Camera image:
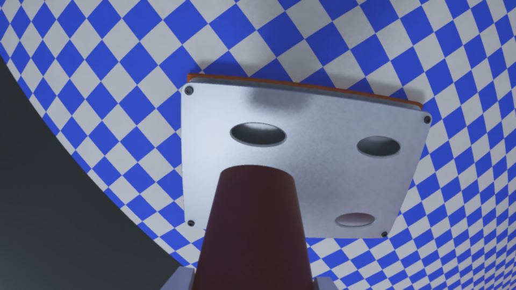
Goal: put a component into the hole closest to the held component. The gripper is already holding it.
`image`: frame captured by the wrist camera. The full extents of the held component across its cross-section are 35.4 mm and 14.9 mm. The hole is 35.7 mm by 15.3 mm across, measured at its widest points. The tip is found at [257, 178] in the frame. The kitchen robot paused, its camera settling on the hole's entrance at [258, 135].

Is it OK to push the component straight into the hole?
Yes. It's lined up and straight, so guide it straight in.
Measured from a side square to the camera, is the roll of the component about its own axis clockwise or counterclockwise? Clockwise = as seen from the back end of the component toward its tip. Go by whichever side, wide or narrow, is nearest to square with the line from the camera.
Clockwise
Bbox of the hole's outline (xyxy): [231, 123, 285, 145]
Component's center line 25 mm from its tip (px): [256, 212]
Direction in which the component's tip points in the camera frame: [0.01, -0.41, 0.91]
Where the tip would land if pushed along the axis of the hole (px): [258, 135]
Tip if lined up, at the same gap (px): [257, 178]
